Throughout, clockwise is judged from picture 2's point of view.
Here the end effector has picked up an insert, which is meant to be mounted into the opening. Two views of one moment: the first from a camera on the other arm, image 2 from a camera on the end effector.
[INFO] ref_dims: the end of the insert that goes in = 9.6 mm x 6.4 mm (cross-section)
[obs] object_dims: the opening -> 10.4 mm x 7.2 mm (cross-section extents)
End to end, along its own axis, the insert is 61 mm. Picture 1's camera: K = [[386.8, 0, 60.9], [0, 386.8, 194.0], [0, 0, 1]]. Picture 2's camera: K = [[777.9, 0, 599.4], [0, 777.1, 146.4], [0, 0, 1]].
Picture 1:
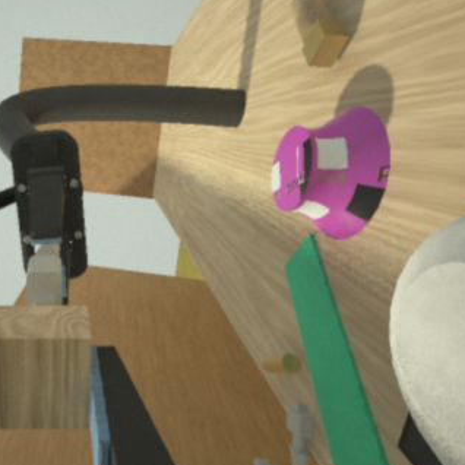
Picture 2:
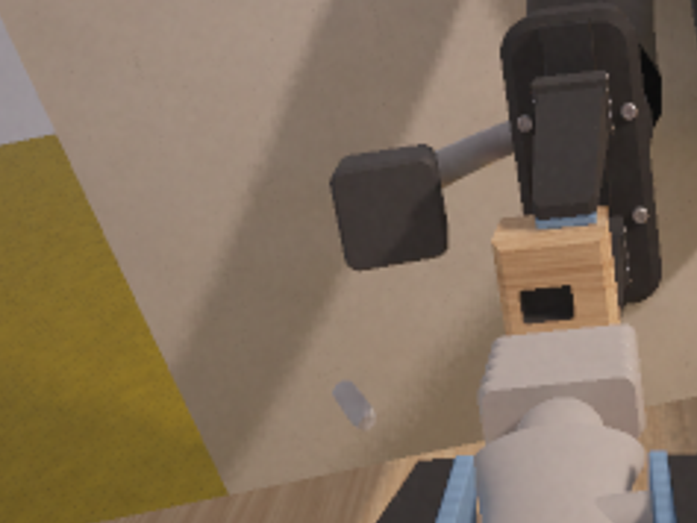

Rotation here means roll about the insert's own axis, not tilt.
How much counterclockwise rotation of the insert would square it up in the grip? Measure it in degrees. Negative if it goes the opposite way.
-5
